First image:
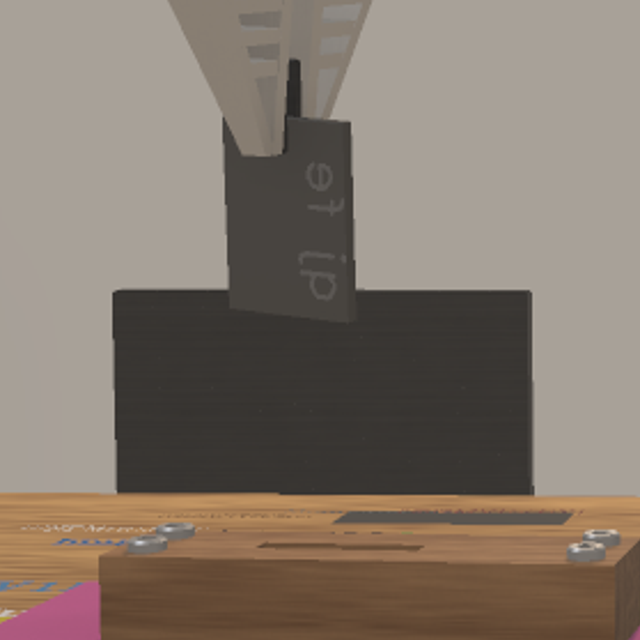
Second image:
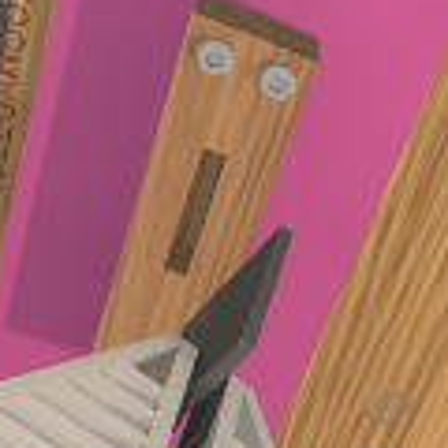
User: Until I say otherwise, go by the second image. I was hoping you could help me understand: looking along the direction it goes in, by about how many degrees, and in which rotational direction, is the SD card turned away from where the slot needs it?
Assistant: 20° clockwise
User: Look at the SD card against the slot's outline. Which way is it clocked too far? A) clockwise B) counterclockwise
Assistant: A
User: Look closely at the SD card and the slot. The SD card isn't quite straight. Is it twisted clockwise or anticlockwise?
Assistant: clockwise
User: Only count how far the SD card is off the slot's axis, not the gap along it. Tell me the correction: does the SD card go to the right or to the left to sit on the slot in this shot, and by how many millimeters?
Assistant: To the left, 9 millimeters
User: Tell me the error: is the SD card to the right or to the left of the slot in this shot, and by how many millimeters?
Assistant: To the right, 9 millimeters
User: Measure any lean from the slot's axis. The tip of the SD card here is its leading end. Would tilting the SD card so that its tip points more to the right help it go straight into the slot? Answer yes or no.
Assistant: no
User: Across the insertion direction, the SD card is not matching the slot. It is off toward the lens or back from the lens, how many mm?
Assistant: Toward the lens, 9 mm.
